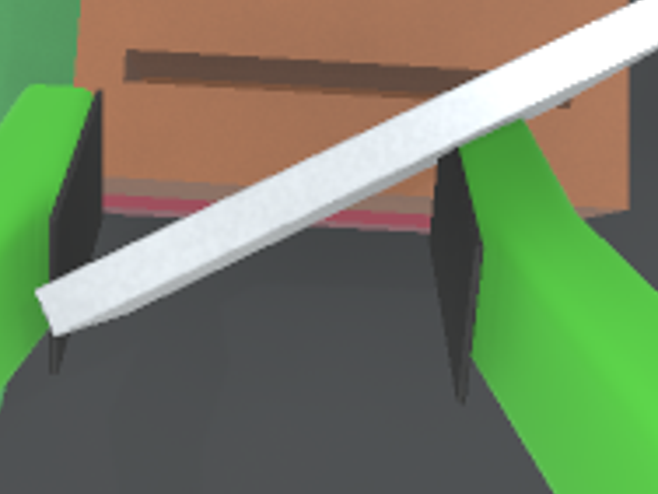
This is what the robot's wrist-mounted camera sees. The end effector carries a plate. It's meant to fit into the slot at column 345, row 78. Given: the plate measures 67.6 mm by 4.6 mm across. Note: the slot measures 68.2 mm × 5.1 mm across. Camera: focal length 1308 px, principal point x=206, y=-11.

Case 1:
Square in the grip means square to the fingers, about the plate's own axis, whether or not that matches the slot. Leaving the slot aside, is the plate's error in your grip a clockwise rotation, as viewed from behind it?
No
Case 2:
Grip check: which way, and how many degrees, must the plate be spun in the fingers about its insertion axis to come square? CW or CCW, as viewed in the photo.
CW 29°
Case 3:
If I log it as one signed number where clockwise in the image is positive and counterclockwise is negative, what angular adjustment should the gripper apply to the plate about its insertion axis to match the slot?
29°
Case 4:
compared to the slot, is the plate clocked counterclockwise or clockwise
counterclockwise
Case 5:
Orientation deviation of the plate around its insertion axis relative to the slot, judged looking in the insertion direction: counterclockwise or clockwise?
counterclockwise
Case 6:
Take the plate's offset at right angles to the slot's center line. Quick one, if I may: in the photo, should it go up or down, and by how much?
Up, 18.1 mm
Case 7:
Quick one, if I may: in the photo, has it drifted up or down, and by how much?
Down, 18.1 mm
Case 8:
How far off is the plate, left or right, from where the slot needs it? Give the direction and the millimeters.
2.3 mm left
